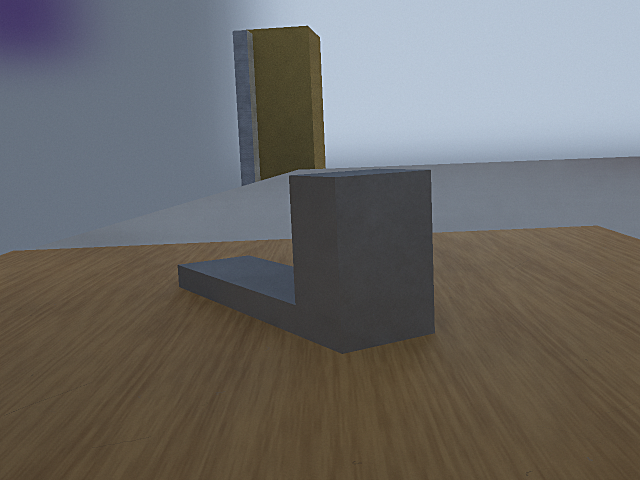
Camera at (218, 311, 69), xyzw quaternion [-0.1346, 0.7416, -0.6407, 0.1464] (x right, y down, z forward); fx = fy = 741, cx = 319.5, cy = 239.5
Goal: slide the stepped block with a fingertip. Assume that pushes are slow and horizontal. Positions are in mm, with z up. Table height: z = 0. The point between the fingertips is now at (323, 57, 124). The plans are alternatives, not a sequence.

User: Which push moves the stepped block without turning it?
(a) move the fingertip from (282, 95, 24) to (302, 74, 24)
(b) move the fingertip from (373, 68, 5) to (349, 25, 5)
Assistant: (a)

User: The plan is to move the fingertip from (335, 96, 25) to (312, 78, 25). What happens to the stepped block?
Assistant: It slides, and turns counterclockwise by about 20° (seen from above).

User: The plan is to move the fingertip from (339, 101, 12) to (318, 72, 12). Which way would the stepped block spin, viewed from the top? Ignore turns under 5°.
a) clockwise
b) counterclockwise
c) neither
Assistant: b
